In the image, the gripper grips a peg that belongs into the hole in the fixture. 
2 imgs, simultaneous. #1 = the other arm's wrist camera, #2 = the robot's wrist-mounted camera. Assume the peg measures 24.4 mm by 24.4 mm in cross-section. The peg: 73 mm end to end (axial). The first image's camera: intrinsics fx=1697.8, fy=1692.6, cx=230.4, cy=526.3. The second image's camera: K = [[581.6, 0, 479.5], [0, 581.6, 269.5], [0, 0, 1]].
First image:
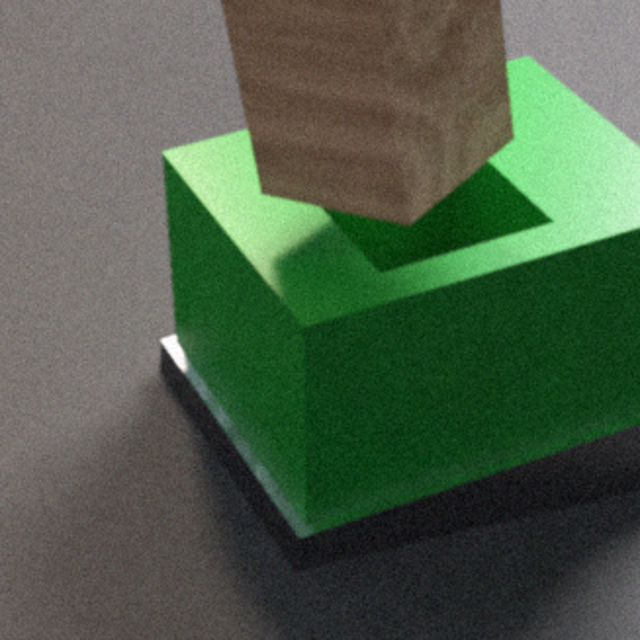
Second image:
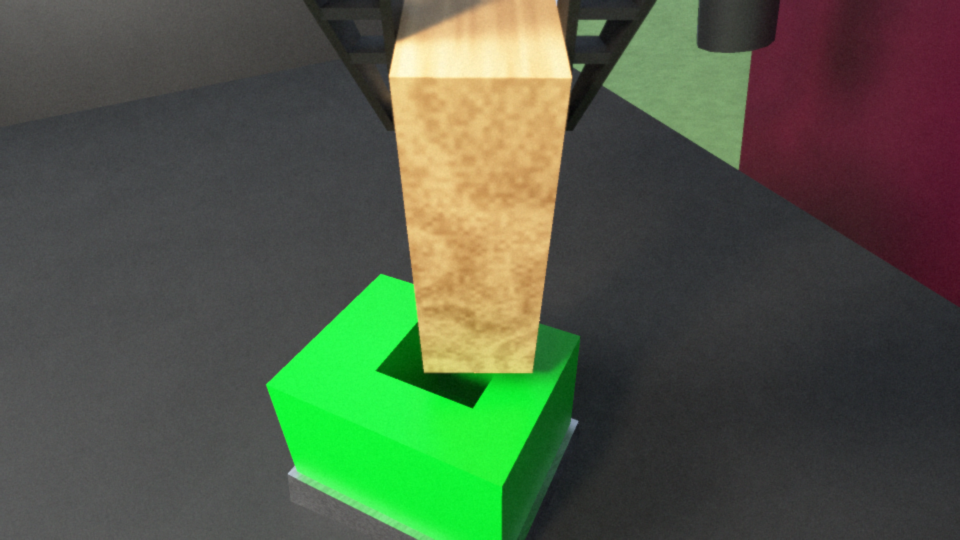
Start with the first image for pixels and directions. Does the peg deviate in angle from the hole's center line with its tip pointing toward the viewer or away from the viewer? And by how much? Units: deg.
5° toward

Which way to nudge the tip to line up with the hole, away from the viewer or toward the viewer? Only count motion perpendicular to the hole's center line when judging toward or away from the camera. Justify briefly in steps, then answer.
The first image: tip at (387, 166), hole at (421, 199)
The second image: tip at (478, 329), hole at (449, 352)
Let g be the gap along the axis, d the offset away from the first image's camera, and s the offset to the right in the first image
s ≈ -4.7 mm
In the first image it looks 4.1 mm out along the axis: 0.84 g + 0.54 d + 0.01 s = 4.1
In the second image it looks 7.2 mm across the axis (right is positive): -0.88 d - 0.48 s = 7.2
Solving: g = 8.5 mm, d = -5.6 mm
Final answer: away

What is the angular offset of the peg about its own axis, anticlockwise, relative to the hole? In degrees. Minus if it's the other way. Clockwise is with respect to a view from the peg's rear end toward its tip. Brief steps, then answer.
Across its tip, its midline runs from (316, 153) to (463, 180)
Matched to the hole, that would run from (347, 137) to (431, 198)
So it's rolled about 27° anticlockwise
Final answer: 27
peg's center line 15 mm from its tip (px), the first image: (371, 61)
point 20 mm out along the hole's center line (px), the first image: (427, 68)
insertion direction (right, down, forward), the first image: [0.04, 0.73, 0.69]
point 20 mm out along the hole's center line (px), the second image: (445, 290)
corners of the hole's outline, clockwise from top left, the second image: (431, 305), (520, 334), (472, 408), (374, 370)
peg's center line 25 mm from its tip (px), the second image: (478, 257)
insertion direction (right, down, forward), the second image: [0.02, 0.80, 0.60]
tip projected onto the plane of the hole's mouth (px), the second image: (479, 354)
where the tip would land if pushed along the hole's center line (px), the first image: (385, 220)
